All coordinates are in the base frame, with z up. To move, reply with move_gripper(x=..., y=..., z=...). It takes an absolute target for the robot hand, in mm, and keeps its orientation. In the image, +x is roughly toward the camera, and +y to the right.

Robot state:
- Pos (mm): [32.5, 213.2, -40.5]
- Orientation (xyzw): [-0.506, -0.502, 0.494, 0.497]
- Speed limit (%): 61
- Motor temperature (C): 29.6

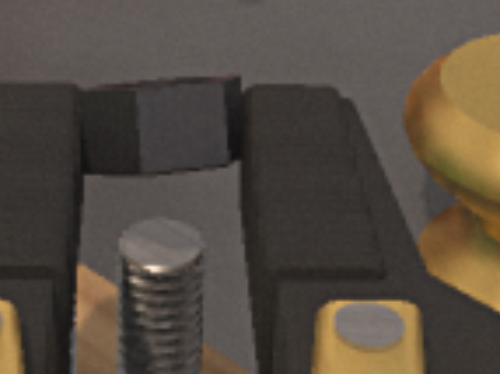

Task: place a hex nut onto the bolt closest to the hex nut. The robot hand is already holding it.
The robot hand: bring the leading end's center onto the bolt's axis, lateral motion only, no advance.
move_gripper(x=29.5, y=213.0, z=-40.5)
